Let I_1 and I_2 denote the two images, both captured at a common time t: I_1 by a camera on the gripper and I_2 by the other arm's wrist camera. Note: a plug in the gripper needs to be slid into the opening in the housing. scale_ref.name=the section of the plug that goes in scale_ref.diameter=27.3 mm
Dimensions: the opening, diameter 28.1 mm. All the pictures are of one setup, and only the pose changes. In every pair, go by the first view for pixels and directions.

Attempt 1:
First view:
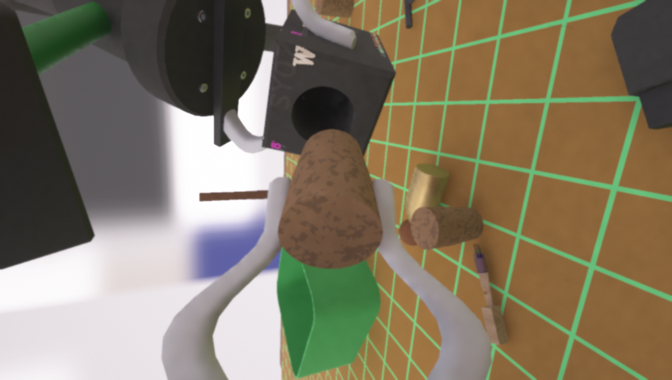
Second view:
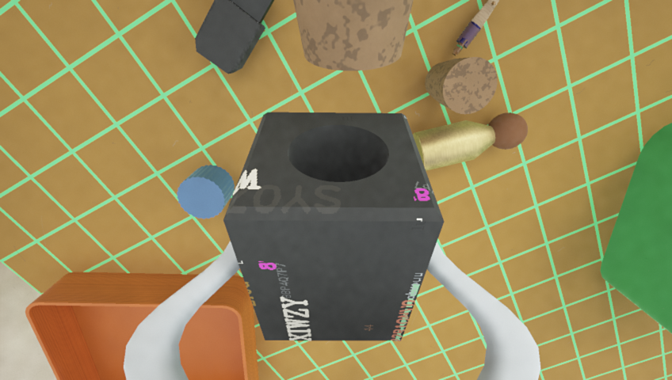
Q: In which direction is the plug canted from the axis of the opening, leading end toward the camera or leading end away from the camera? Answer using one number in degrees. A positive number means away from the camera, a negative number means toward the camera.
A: 2
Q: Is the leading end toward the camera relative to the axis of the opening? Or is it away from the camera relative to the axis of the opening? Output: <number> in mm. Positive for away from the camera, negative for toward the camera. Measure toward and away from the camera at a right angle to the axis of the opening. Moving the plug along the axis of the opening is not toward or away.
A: 4.0
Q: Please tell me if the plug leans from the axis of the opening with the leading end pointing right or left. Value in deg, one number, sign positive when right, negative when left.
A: 1

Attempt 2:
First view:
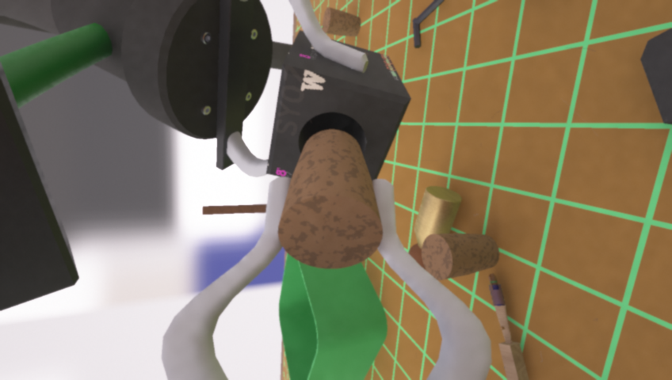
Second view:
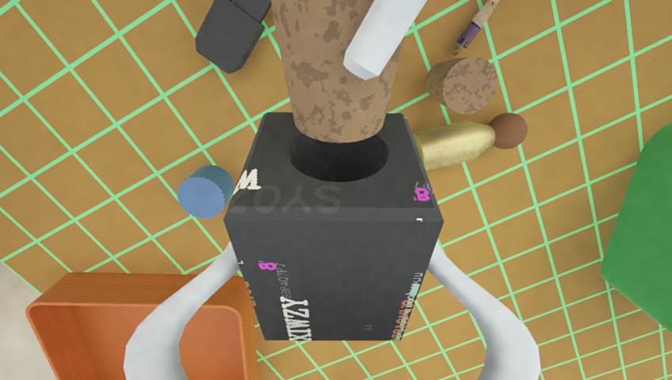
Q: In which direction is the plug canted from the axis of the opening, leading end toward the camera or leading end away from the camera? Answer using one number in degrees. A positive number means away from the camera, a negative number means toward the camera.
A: 0
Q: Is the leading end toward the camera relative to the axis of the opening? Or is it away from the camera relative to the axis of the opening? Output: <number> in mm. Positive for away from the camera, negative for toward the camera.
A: 0.0
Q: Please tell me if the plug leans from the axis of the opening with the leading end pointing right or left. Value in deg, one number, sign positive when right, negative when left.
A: 0

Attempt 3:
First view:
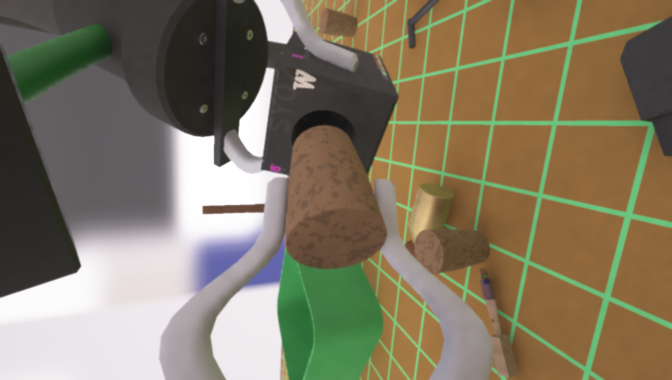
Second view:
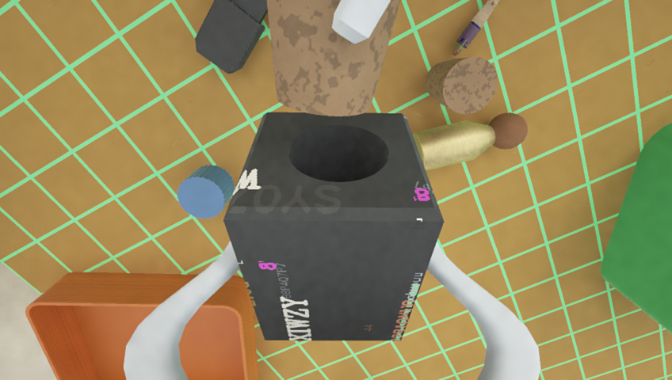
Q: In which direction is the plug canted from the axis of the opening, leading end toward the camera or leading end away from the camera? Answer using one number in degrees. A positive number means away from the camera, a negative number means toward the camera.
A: -7
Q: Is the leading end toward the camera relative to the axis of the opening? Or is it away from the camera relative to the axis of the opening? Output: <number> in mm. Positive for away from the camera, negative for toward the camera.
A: -3.8
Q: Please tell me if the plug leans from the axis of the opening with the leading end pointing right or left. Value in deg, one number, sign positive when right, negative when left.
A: -8

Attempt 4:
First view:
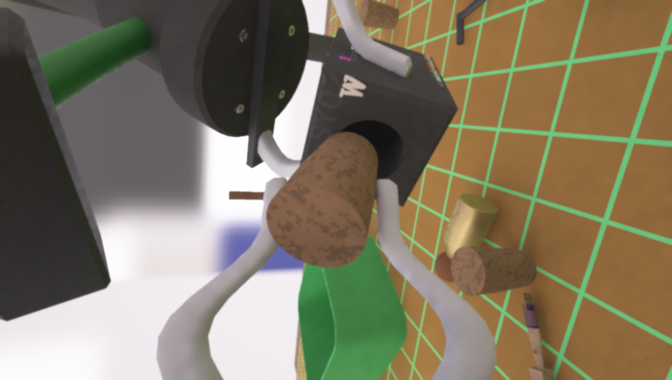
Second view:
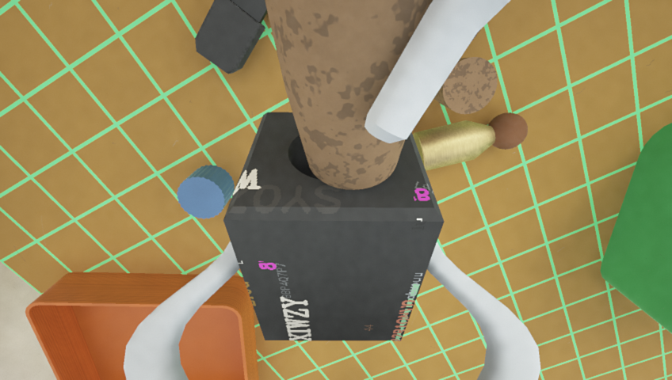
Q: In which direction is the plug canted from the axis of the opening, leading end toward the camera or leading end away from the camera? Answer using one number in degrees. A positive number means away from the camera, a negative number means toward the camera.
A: 5
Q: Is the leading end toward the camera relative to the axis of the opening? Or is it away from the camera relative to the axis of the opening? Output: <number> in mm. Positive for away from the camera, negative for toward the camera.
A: 1.7
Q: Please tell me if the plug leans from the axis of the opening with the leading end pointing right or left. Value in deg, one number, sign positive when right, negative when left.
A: 9

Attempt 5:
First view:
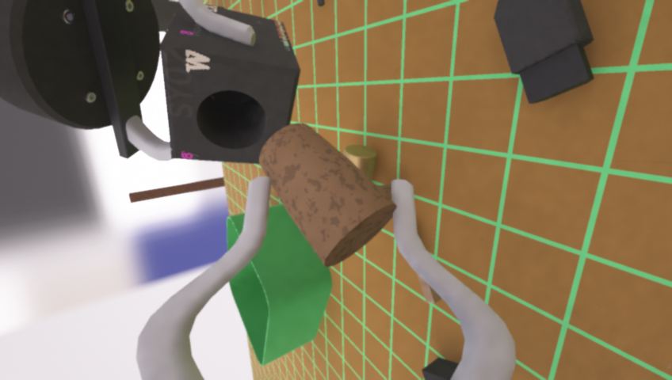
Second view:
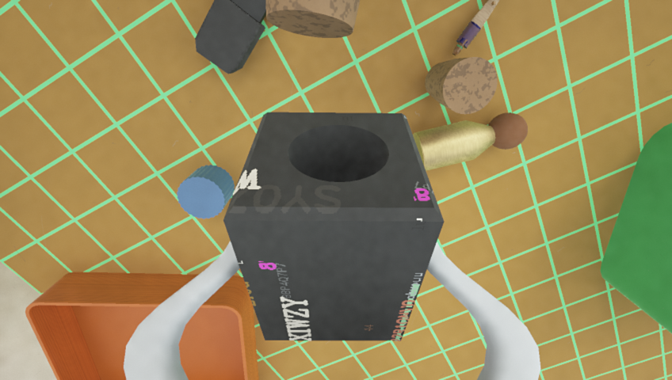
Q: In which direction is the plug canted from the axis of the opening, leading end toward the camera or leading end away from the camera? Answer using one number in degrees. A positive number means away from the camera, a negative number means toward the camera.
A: -12
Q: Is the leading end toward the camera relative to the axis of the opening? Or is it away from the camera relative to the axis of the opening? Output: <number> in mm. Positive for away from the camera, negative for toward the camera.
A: -4.4
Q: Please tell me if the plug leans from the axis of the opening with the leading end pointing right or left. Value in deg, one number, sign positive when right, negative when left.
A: -26

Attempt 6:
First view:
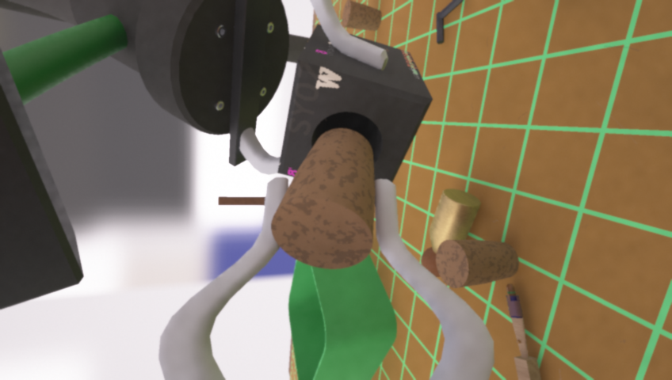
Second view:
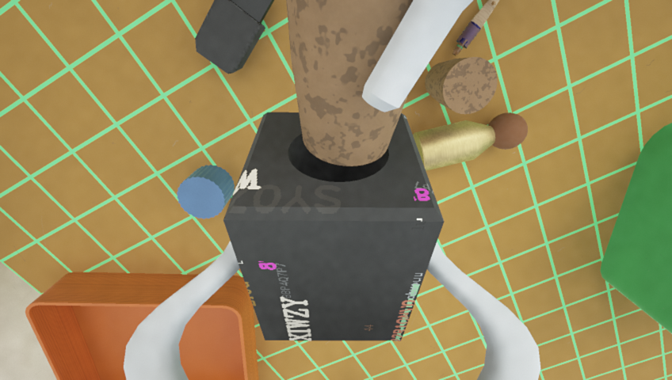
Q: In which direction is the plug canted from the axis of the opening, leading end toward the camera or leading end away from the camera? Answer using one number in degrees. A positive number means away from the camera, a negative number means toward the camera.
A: -2
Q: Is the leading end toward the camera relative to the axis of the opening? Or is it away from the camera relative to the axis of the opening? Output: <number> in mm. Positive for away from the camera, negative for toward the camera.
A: 1.7
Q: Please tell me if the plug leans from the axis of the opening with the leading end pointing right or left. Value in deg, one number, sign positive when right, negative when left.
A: 6
